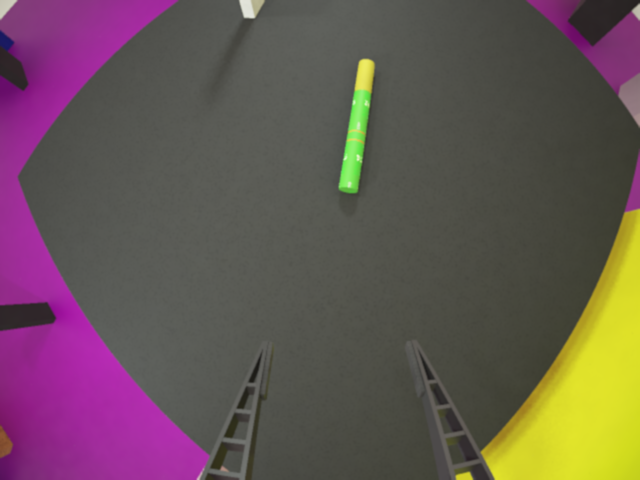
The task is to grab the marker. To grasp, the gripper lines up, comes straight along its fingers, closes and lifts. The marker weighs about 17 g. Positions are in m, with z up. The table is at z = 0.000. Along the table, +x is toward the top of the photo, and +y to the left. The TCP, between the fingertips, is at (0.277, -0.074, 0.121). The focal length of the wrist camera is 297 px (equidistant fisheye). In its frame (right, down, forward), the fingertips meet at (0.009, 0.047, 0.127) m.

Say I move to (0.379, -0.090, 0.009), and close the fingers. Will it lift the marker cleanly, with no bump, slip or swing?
No.

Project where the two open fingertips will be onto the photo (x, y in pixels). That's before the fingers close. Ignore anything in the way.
(314, 189) and (384, 191)

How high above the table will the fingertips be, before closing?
0.009 m
